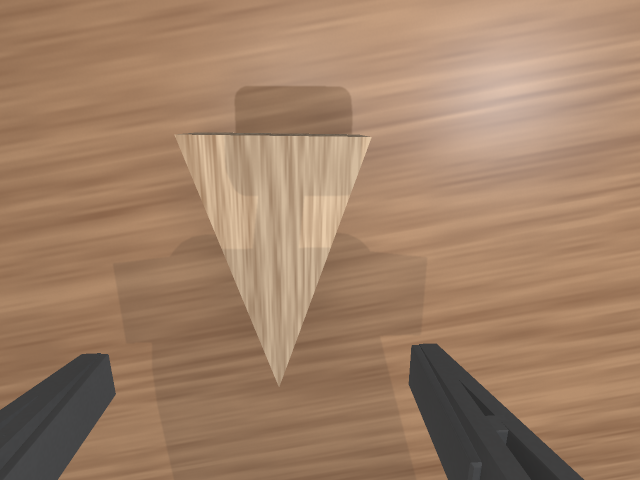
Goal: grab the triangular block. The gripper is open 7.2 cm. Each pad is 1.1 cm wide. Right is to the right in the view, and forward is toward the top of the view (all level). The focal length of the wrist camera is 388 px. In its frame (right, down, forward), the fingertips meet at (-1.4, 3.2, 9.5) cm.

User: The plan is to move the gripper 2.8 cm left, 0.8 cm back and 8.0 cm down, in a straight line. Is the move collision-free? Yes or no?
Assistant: No

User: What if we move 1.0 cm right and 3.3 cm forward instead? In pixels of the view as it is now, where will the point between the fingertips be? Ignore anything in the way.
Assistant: (304, 238)

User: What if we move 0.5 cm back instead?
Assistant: (264, 387)

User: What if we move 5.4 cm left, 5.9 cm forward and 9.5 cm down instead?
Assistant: (151, 120)

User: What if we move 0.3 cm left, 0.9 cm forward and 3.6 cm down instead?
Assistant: (263, 277)

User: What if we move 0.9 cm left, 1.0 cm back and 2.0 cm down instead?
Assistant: (239, 359)

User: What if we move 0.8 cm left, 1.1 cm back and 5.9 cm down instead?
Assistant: (257, 302)

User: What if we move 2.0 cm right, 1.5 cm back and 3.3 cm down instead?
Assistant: (332, 347)
